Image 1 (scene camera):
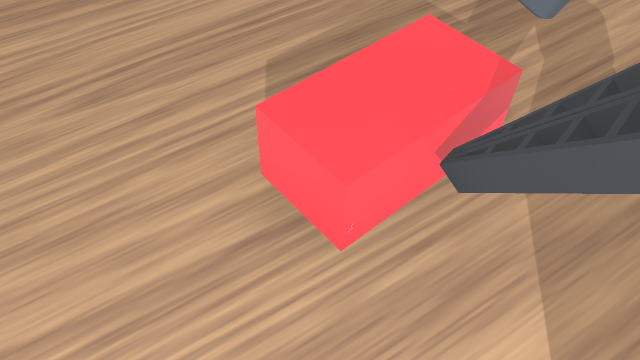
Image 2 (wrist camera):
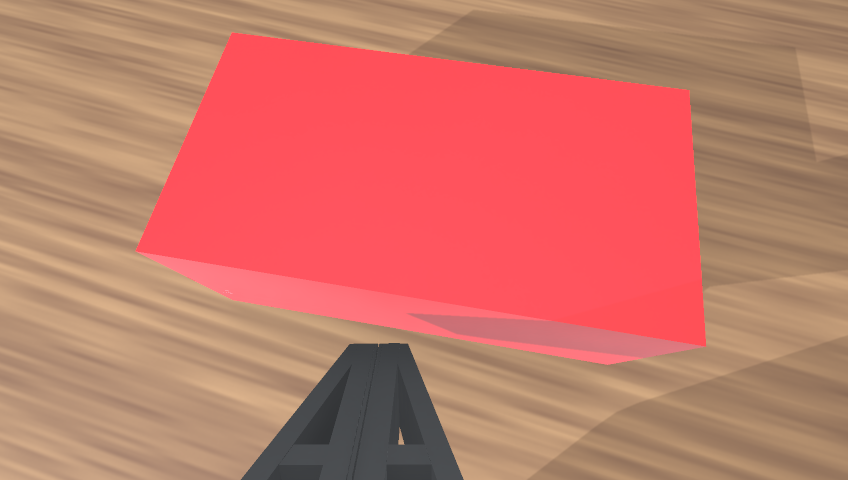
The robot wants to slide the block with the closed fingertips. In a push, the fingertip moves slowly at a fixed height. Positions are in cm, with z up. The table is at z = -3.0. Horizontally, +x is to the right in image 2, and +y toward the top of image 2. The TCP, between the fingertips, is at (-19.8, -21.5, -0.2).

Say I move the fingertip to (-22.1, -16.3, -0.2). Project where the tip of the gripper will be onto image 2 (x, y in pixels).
(297, 158)

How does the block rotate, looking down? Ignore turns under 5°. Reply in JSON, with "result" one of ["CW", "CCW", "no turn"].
{"result": "CW"}
